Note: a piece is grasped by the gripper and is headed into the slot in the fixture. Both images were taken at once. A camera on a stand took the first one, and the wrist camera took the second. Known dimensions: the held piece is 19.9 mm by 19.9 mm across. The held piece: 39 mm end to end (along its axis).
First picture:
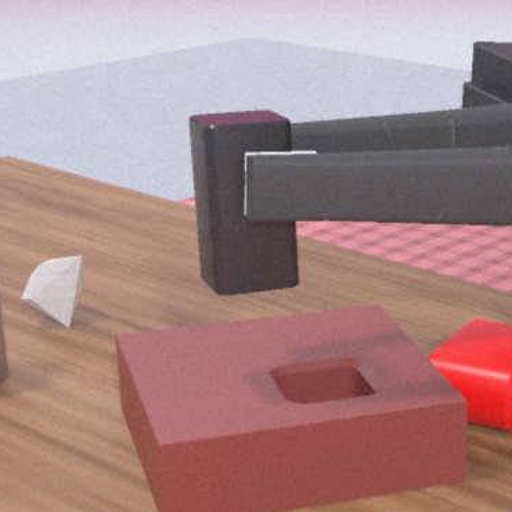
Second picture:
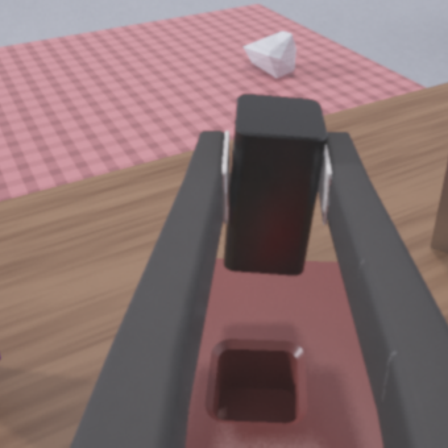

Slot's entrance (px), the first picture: (326, 379)
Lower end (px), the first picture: (249, 281)
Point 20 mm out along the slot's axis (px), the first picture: (324, 303)
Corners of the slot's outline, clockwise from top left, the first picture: (273, 369), (354, 358), (379, 390), (295, 402)
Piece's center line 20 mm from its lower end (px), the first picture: (244, 198)
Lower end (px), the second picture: (263, 248)
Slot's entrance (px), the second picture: (256, 378)
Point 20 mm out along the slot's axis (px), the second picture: (258, 322)
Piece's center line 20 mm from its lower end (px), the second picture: (271, 183)
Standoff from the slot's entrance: 27 mm
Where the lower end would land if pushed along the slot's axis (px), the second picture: (261, 324)
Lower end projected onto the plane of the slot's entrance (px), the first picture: (254, 388)
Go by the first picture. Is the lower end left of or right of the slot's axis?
Left
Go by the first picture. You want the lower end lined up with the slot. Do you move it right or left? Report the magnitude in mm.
17 mm right
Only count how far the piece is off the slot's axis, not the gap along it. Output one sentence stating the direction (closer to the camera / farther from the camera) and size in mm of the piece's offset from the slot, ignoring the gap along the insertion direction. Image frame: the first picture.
The piece is 3 mm closer to the camera.
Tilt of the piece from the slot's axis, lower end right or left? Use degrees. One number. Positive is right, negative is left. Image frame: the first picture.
1
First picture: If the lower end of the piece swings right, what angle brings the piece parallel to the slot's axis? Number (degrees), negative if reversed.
-1
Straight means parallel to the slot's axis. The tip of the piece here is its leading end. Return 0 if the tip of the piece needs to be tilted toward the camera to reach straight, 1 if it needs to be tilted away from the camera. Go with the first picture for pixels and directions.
1
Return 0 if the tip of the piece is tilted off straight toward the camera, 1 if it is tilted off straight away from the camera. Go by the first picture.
0
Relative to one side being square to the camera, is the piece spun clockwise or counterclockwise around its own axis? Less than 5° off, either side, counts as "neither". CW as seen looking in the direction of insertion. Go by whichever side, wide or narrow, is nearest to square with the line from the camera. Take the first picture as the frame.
Counterclockwise
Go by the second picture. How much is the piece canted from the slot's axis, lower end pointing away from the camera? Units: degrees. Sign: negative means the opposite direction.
0
